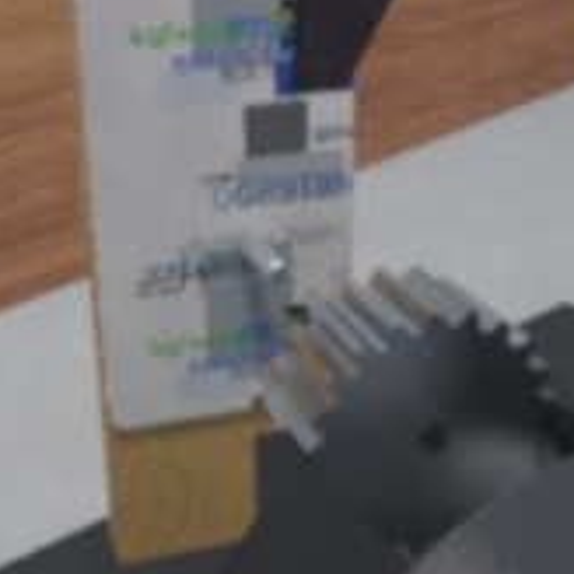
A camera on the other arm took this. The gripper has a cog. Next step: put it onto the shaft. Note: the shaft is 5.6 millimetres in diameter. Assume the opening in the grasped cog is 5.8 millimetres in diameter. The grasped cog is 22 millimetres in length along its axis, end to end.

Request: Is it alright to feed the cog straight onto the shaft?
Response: Yes. It's lined up and straight, so guide it straight on.
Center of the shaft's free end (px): x=279, y=273
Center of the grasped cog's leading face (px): x=382, y=382
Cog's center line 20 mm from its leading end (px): x=429, y=433
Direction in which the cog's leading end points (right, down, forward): [-0.26, -0.35, 0.90]
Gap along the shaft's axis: 59.2 mm
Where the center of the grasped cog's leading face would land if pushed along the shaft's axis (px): x=279, y=273
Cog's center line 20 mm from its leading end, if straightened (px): x=430, y=433
